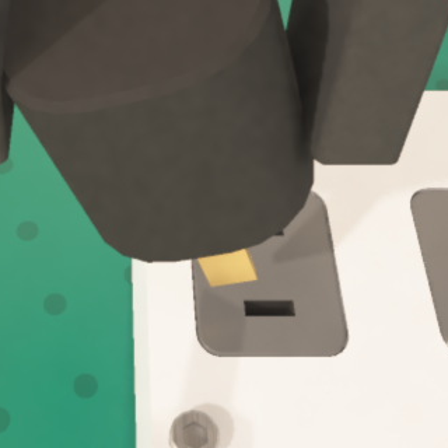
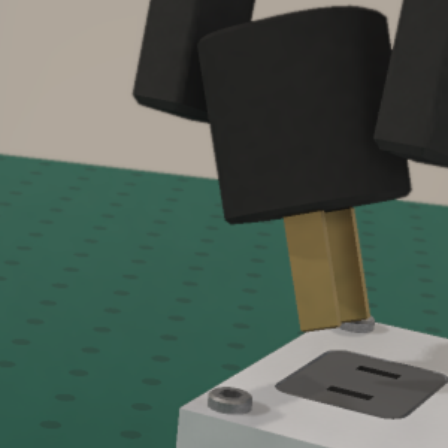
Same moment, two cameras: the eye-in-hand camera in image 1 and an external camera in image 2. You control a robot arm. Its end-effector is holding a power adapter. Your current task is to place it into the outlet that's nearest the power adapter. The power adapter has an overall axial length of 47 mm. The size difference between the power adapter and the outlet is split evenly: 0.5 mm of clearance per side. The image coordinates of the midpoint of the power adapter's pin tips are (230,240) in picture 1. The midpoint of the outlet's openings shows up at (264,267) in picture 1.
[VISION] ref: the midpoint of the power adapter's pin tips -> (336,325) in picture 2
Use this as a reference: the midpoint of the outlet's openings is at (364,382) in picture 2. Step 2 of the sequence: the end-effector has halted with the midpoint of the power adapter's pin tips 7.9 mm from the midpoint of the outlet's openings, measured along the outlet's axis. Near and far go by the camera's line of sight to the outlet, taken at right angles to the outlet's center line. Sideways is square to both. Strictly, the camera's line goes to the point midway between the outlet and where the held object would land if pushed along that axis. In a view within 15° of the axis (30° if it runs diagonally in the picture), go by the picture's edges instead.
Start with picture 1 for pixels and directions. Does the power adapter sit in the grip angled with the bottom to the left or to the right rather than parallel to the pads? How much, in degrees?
Right, 19.9°
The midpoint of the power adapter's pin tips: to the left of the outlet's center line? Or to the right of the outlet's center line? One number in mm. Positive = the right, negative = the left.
-5.9
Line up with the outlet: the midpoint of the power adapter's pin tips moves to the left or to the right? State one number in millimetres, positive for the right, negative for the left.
5.9
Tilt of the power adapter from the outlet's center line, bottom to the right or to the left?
Right
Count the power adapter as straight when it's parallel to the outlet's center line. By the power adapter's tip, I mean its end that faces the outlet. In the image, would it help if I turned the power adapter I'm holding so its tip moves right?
No
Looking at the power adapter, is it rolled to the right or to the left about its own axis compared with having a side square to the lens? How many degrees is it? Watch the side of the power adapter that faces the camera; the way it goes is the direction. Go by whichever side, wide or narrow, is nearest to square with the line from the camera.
Left, 14.6°
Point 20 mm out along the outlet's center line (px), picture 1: (292,204)
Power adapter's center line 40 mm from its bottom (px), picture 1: (146,42)
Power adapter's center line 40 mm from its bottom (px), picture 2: (298,73)
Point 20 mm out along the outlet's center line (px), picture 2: (381,260)
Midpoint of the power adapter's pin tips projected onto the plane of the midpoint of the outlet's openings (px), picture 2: (330,372)
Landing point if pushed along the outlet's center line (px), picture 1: (222,262)
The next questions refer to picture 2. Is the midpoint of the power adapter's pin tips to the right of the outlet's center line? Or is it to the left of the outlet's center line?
Left
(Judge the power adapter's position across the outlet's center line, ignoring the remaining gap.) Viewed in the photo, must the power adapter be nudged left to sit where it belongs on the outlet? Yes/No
No
